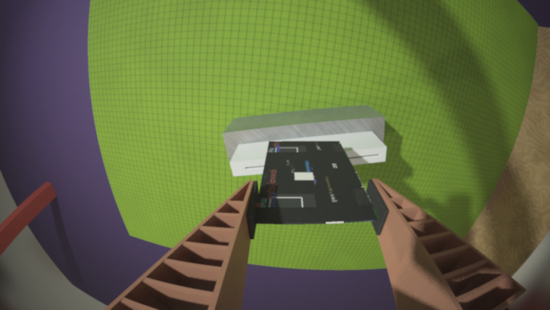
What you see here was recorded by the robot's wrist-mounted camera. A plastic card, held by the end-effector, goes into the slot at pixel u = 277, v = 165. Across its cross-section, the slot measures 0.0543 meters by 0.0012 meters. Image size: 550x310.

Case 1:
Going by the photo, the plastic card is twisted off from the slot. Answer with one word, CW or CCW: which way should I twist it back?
CCW
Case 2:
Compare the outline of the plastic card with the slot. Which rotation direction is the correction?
Counterclockwise
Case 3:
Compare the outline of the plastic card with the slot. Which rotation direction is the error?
Clockwise
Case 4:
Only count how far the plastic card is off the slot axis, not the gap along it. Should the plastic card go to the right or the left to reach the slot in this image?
The left
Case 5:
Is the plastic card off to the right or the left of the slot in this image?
The right
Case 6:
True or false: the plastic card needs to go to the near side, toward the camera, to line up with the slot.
False
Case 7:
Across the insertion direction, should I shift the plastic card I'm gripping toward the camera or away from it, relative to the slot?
I should shift it away from the camera.
